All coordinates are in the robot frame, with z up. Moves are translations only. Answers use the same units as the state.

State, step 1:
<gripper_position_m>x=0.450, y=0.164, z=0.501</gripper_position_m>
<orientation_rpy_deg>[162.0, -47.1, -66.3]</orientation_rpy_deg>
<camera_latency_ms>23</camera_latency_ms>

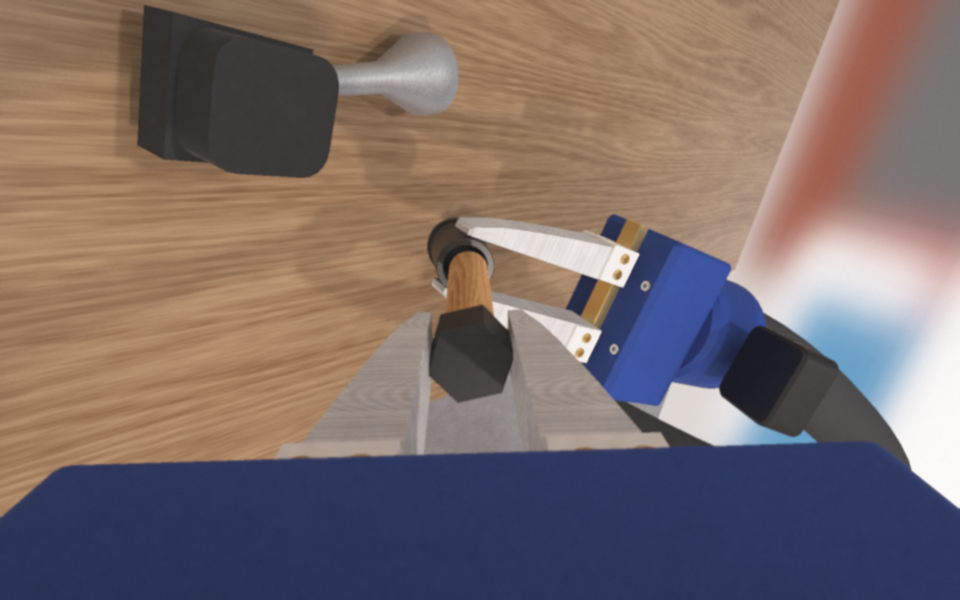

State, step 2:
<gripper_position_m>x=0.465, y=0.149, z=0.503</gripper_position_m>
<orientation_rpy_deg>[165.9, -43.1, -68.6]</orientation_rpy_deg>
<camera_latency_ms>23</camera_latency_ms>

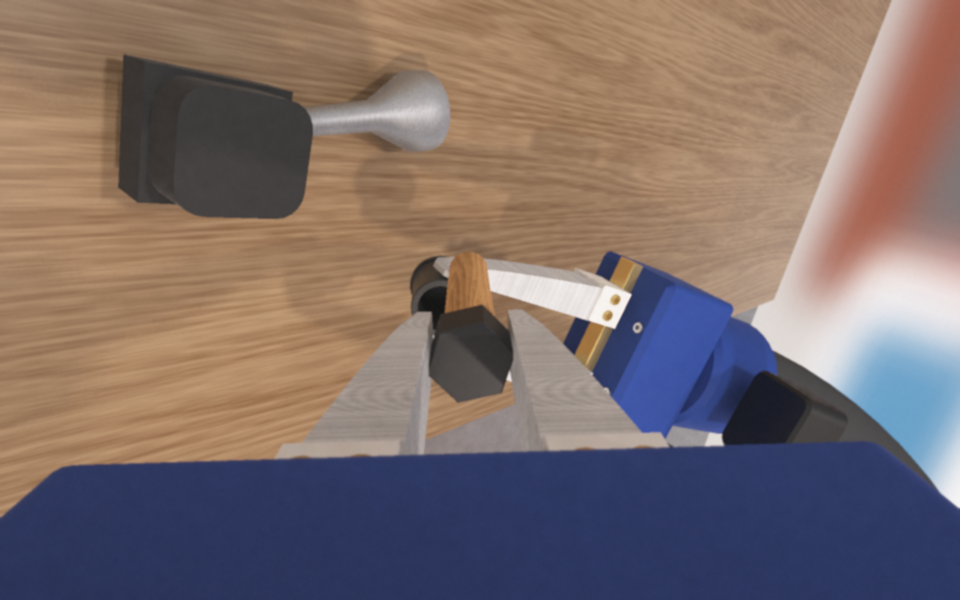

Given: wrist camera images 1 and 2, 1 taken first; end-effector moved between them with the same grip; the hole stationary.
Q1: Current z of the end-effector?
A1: 0.503
